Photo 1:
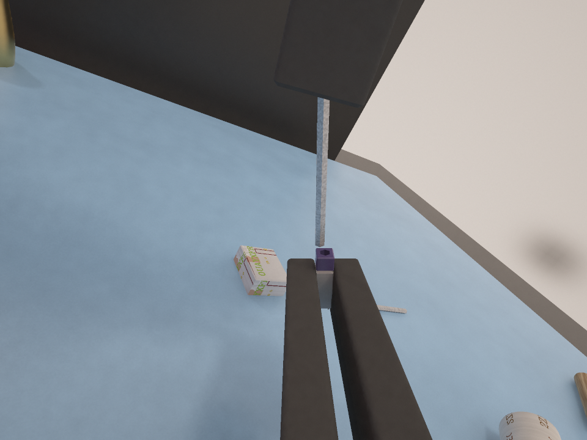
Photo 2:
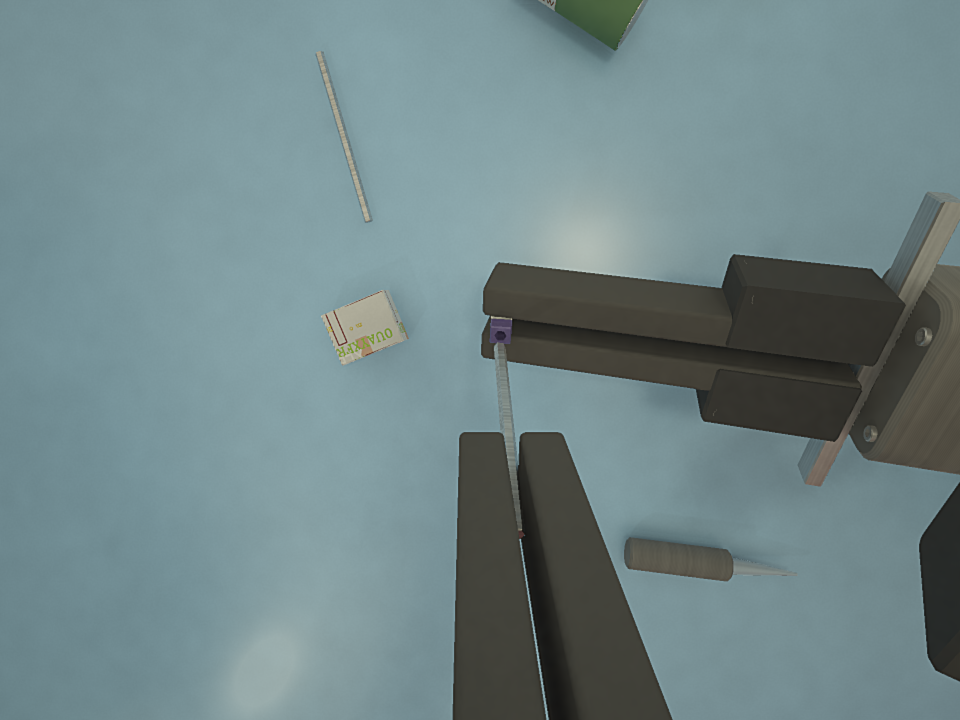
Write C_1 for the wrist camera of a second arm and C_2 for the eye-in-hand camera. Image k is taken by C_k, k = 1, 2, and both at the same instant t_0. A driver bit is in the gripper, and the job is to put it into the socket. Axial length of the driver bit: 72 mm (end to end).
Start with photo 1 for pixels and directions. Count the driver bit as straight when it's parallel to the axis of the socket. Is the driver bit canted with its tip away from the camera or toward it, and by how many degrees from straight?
Tip away from the camera, 5°
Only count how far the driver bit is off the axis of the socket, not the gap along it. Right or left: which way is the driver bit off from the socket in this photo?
It's off to the left.
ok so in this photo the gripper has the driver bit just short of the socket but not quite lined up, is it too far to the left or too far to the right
too far to the left
